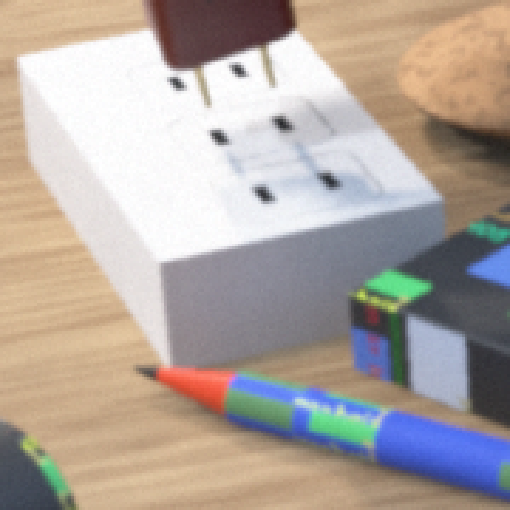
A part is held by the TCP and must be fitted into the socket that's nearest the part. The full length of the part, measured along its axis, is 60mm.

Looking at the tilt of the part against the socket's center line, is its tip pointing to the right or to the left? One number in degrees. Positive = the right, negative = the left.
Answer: 6
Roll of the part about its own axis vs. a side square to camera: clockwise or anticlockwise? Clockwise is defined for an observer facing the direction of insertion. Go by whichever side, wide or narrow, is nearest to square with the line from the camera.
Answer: Anticlockwise
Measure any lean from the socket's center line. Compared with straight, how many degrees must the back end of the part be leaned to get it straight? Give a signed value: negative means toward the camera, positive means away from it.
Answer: +17°
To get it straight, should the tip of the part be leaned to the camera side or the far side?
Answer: Lean it 17° to the camera side.
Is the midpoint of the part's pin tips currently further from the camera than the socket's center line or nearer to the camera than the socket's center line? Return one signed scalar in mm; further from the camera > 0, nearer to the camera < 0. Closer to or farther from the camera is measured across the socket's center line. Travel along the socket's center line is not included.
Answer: -1
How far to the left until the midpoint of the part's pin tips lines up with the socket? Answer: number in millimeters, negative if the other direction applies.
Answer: -2
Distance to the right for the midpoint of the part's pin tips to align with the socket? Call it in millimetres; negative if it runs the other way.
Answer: 2
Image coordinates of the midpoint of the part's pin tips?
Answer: (237, 89)
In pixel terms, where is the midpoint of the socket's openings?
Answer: (251, 130)
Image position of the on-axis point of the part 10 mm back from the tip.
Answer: (227, 48)
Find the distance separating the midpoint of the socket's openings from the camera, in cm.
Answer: 68.4 cm
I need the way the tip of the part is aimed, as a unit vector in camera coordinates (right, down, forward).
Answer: [0.16, 0.60, 0.78]
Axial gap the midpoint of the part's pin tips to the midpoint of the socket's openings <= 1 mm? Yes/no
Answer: No
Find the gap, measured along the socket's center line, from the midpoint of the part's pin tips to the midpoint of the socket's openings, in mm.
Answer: 9
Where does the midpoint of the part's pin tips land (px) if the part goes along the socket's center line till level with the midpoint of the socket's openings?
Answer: (241, 132)
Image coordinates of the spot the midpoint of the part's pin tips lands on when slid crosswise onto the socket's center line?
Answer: (247, 86)
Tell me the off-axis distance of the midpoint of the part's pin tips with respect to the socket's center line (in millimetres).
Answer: 2
